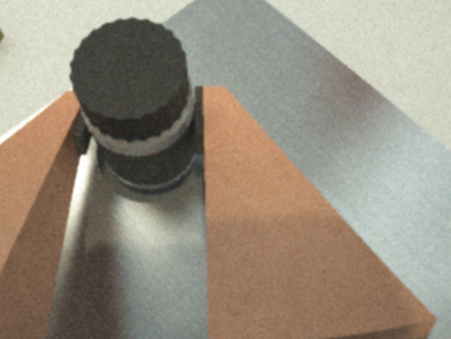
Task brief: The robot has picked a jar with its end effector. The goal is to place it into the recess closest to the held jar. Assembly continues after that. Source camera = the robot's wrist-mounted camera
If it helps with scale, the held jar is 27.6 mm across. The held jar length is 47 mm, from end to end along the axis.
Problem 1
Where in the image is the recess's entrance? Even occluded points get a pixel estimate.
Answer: [150, 150]

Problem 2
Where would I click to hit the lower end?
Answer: [150, 147]

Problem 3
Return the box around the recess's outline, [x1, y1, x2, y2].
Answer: [96, 102, 206, 203]

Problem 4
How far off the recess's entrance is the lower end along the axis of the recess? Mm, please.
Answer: 0.2 mm

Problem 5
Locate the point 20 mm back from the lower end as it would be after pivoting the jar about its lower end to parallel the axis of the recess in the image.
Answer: [142, 118]

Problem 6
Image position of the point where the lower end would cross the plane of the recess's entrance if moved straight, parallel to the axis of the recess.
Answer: [151, 147]

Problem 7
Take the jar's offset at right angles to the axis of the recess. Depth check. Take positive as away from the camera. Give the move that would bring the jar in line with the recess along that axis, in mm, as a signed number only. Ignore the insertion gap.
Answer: -1.1

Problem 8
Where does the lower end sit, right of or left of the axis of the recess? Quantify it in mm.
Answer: 0.4 mm right
